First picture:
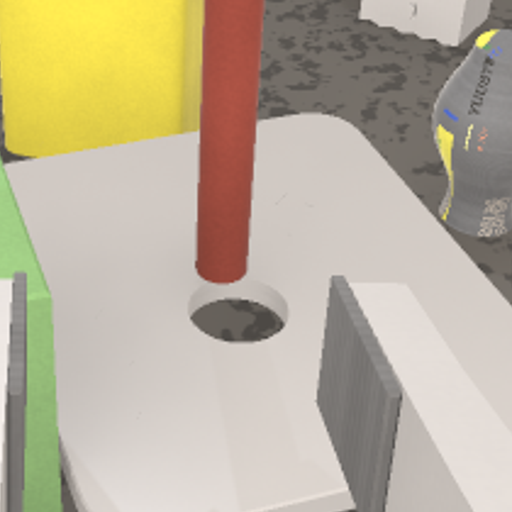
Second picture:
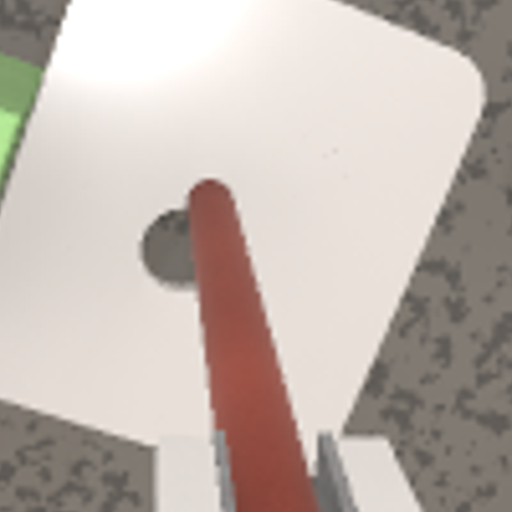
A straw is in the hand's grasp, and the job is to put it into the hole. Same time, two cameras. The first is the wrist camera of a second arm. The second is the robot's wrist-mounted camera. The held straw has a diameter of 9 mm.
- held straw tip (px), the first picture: x=221, y=267
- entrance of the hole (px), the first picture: x=238, y=309
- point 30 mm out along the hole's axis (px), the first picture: x=248, y=158
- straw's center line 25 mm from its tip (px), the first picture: x=227, y=147
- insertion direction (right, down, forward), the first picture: [0.01, 0.79, 0.61]
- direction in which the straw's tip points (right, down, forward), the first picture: [0.02, 0.78, 0.63]
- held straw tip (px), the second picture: x=210, y=201
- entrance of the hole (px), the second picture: x=184, y=250
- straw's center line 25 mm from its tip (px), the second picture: x=217, y=237
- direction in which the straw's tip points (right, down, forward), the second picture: [-0.04, -0.41, 0.91]
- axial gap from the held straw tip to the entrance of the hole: 0.6 mm
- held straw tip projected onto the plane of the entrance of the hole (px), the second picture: x=209, y=201
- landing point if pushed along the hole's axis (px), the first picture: x=221, y=269
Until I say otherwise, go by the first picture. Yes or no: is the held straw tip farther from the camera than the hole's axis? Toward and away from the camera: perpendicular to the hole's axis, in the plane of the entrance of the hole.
yes
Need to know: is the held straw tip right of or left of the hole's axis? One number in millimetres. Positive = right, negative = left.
-3.3
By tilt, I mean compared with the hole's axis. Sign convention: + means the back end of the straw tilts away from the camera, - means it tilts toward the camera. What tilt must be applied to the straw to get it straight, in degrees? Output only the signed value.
+2
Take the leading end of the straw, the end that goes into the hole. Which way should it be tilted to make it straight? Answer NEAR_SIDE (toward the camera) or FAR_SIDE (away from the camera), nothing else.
NEAR_SIDE
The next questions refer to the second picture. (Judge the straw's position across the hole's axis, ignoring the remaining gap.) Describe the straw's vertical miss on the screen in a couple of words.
Too far up
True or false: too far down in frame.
False
